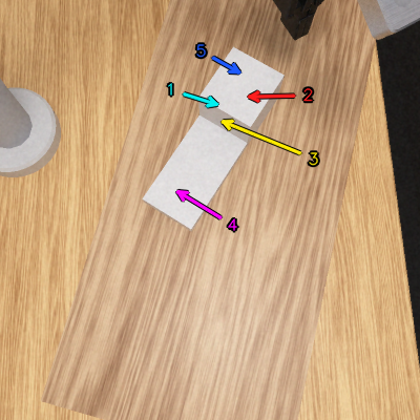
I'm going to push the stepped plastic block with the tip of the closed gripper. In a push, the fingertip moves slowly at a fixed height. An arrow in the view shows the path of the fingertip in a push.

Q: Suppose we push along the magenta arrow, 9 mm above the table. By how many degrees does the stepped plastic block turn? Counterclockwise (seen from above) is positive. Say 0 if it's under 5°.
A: -23
